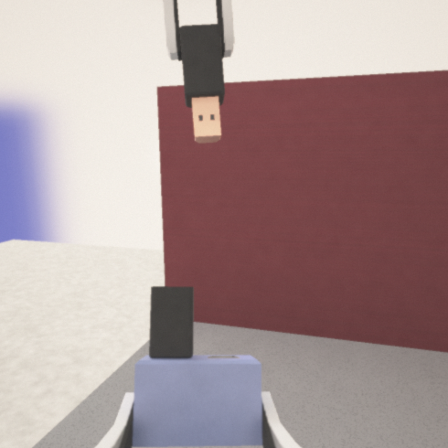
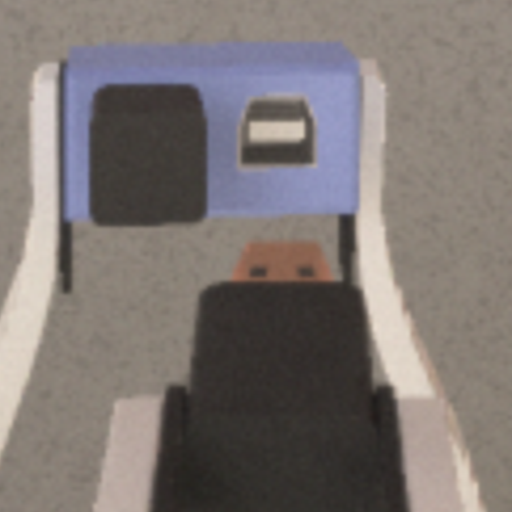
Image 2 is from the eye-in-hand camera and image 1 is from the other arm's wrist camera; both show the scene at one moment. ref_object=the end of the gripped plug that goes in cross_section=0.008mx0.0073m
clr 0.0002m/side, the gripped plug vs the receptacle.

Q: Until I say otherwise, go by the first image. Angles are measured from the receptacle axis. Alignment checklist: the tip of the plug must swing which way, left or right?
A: left

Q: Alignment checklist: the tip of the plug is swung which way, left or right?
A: right

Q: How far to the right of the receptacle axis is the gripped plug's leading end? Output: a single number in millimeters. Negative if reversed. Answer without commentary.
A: -5.0

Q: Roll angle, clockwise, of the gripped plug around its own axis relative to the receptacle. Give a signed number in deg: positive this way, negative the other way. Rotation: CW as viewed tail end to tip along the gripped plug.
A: 0

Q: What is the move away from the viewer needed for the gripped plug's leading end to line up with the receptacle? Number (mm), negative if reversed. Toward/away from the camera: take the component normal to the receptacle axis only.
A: 0.6

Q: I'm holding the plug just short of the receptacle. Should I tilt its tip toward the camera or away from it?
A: Toward the camera.

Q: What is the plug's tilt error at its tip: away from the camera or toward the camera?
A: The tip is off by 10° away from the camera.
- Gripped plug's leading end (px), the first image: (207, 139)
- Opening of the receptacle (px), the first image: (223, 357)
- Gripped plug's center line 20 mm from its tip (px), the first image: (202, 74)
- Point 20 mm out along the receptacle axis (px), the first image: (223, 288)
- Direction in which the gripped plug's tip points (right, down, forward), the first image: [0.07, 1.00, 0.04]
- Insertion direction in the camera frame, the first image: [0.00, 0.99, -0.13]
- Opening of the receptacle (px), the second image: (277, 131)
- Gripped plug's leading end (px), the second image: (282, 284)
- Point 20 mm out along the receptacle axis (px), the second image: (293, 165)
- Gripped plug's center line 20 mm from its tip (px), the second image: (280, 408)
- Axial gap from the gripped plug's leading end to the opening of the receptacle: 66.2 mm
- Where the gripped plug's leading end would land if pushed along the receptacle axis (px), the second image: (234, 136)
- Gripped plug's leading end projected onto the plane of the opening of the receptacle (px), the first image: (206, 357)
